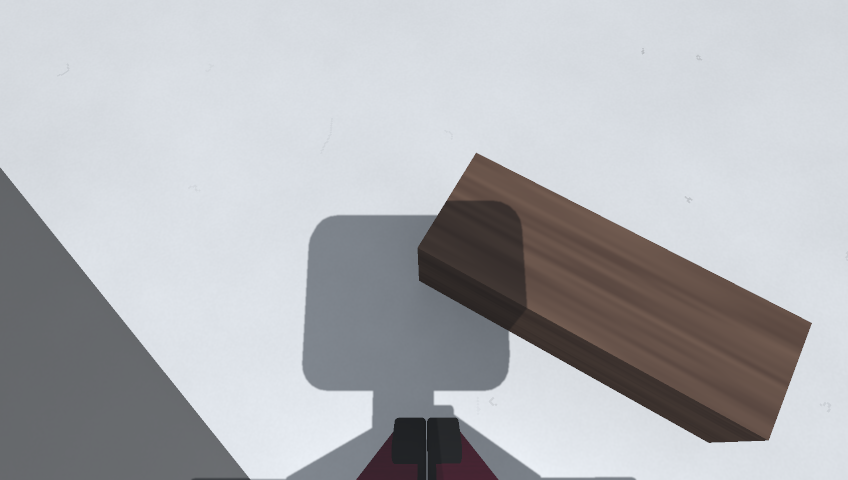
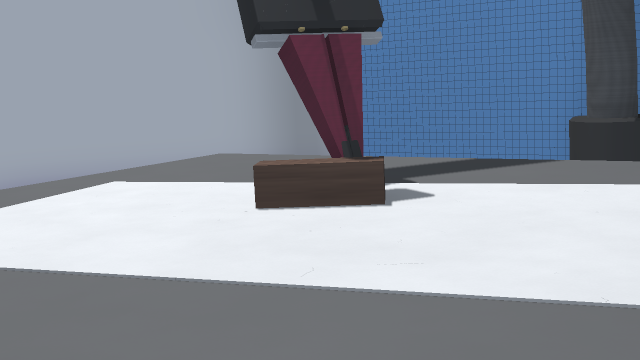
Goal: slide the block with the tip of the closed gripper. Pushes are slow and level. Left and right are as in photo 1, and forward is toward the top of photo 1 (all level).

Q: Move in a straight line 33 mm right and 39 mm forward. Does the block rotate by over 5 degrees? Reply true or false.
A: true
